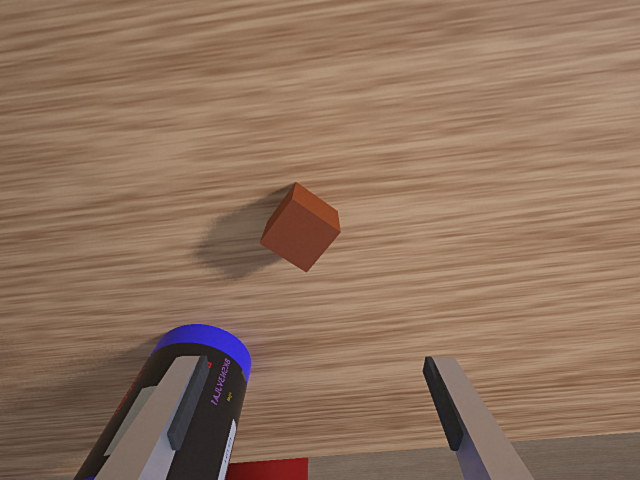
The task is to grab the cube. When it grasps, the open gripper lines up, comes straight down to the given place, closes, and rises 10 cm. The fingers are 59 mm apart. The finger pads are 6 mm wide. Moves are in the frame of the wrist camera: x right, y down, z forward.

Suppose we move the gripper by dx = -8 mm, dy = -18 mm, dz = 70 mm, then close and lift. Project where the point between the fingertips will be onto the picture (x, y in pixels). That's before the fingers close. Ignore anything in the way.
(301, 271)

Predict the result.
The fingers miss it, and close on air.

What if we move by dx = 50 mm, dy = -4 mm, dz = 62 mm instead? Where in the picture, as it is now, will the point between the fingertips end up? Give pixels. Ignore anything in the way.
(424, 304)

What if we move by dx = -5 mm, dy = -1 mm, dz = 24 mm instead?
(302, 333)

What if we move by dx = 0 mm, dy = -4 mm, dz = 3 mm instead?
(316, 342)

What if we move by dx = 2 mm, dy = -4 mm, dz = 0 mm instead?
(324, 348)

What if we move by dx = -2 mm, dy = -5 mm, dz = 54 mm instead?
(312, 304)

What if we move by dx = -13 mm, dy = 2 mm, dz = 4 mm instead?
(270, 365)
